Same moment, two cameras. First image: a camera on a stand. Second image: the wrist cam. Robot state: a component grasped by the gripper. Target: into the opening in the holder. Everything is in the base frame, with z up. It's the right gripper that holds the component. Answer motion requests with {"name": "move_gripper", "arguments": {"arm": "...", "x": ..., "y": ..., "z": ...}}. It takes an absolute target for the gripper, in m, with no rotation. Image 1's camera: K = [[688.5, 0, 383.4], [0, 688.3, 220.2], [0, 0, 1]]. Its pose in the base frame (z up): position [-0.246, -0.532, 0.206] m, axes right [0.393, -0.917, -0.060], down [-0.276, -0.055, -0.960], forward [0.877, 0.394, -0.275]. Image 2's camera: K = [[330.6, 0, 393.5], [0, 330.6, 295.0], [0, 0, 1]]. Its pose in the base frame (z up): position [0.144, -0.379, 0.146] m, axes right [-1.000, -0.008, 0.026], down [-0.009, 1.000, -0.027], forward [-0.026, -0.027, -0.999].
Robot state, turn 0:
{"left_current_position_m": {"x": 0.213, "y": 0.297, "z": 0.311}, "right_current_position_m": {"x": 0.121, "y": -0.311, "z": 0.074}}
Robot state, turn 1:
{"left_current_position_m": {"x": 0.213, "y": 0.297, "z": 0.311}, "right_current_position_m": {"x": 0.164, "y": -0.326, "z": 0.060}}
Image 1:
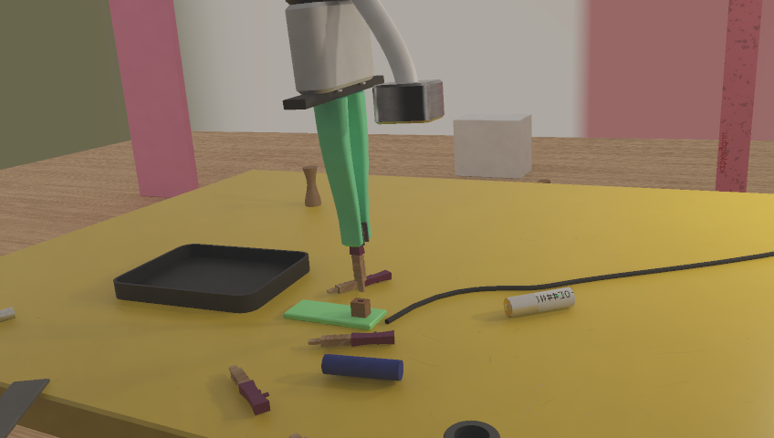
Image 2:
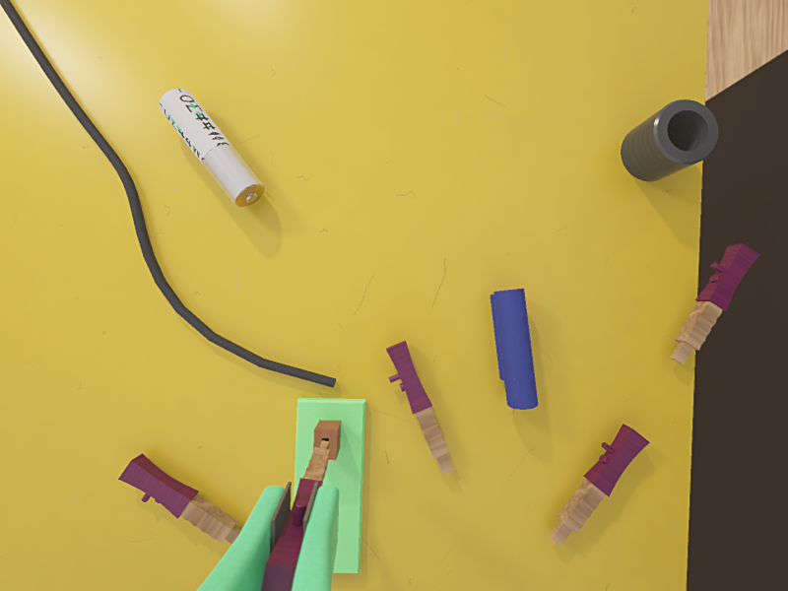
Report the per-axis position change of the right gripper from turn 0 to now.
{"x": 0.043, "y": -0.015, "z": -0.014}

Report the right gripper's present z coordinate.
0.060

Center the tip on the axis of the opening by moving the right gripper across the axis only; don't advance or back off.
{"name": "move_gripper", "arguments": {"arm": "right", "x": 0.165, "y": -0.323, "z": 0.060}}
